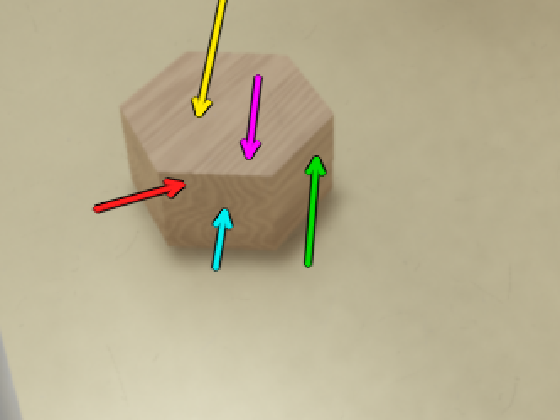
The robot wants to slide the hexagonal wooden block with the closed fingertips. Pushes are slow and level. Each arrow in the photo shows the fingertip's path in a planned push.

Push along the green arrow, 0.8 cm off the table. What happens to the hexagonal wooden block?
It slides, and turns counterclockwise by about 20° (seen from above).

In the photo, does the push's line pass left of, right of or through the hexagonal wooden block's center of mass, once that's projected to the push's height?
Right of it

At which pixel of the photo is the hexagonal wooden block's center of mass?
(229, 147)

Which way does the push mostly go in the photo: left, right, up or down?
up

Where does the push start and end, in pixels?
From (308, 264) to (316, 159)
